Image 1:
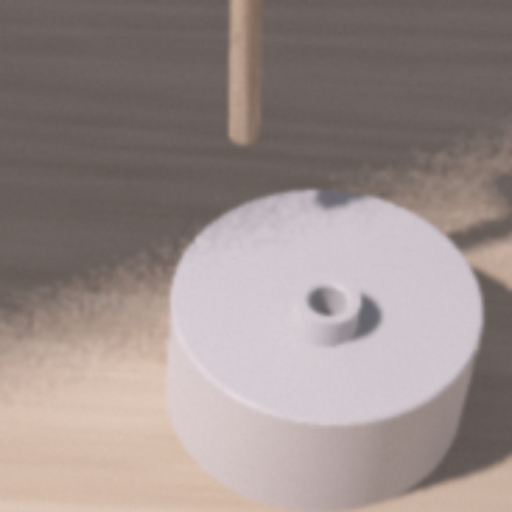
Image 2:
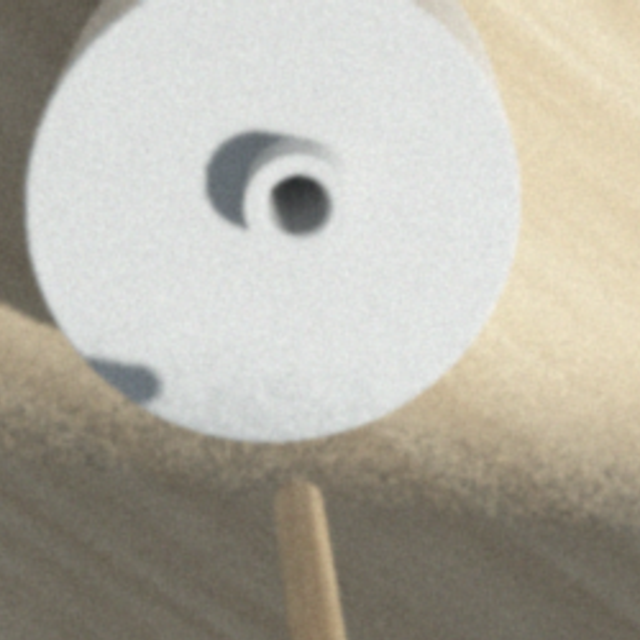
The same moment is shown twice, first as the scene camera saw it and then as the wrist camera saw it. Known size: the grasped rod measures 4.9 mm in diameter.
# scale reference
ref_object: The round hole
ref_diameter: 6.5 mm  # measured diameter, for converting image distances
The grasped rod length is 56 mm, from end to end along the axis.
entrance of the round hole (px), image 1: [328, 299]
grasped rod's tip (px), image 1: [244, 133]
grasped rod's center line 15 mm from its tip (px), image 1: [245, 65]
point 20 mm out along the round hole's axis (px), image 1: [341, 212]
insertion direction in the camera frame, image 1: [0.02, 0.52, 0.85]
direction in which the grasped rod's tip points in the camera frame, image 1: [0.08, 0.47, 0.88]
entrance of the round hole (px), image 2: [297, 206]
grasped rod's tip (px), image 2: [297, 501]
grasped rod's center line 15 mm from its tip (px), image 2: [307, 574]
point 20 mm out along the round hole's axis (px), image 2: [292, 278]
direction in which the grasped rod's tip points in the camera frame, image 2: [0.03, -0.52, 0.85]
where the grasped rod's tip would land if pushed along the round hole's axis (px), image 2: [300, 427]
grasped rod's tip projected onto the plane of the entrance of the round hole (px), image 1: [237, 208]

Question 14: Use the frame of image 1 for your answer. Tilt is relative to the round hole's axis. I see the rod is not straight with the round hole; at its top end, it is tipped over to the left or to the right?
It is tipped to the left.

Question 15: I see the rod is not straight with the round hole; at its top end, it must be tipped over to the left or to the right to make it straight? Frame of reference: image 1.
It must be tipped to the right.

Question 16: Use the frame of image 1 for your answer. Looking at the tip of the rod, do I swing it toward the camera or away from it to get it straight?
Toward

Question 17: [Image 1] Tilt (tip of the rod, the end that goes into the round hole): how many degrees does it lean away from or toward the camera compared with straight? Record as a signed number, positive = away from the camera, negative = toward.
4.0°

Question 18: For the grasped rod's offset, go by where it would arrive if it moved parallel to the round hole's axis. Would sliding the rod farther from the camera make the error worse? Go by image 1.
Yes

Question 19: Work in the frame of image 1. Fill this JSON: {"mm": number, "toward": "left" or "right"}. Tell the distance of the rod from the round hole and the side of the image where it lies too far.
{"mm": 17.2, "toward": "left"}

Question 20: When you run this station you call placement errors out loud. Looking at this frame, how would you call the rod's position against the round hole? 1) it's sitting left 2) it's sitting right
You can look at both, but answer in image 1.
1

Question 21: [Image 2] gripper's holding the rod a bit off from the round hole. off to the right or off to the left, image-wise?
to the right

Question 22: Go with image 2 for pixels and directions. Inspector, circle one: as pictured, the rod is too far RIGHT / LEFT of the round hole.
Right
